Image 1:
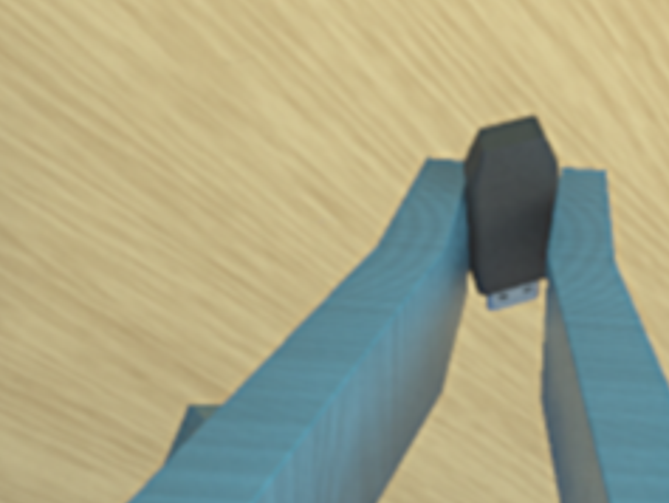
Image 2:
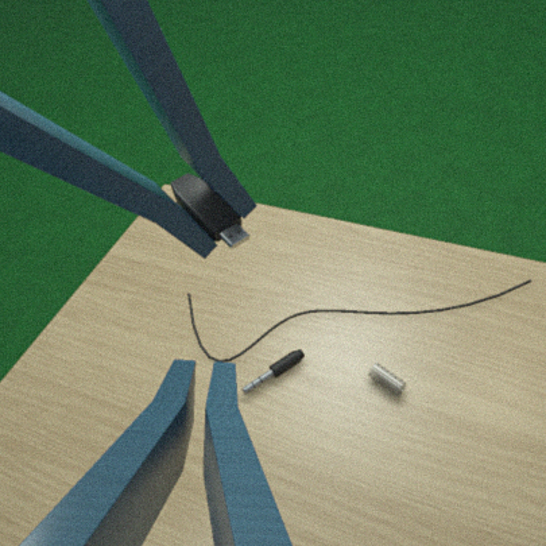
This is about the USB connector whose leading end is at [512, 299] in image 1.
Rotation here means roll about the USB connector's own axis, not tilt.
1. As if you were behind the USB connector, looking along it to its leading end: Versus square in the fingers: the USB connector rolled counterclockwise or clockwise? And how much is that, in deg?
counterclockwise, 24°
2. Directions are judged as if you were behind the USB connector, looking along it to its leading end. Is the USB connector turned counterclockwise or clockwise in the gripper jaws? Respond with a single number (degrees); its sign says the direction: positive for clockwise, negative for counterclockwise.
-24
